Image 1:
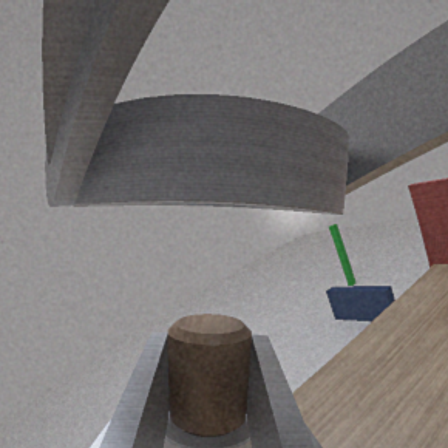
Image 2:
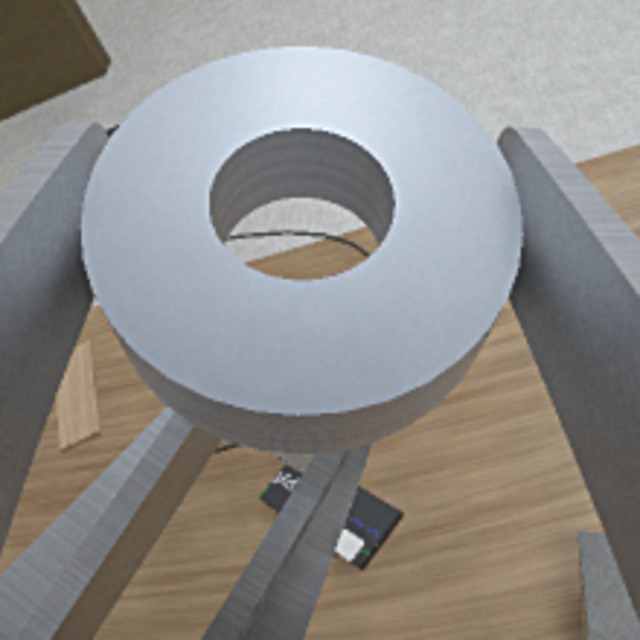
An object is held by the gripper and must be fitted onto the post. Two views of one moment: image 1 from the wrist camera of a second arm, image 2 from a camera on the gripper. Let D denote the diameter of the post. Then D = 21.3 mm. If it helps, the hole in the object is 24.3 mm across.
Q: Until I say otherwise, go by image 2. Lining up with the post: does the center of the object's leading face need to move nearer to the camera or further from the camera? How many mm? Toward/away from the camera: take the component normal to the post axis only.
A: further, 4.5 mm

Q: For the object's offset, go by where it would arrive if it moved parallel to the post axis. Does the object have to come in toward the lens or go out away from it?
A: out

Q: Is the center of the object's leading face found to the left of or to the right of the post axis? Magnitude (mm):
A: left, 4.2 mm
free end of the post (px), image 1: [210, 323]
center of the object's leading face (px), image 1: [207, 204]
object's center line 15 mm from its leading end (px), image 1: [211, 138]
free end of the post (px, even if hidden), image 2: [325, 323]
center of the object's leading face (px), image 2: [301, 263]
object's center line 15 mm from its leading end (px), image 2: [301, 205]
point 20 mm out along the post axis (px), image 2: [328, 269]
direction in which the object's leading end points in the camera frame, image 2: [-0.09, 0.58, 0.81]
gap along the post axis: 29.0 mm
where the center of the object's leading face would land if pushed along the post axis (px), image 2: [302, 344]
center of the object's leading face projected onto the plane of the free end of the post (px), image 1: [203, 330]

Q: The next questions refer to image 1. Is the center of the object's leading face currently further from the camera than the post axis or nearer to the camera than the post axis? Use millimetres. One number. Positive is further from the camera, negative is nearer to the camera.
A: -6.0

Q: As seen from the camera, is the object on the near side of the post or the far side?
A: near
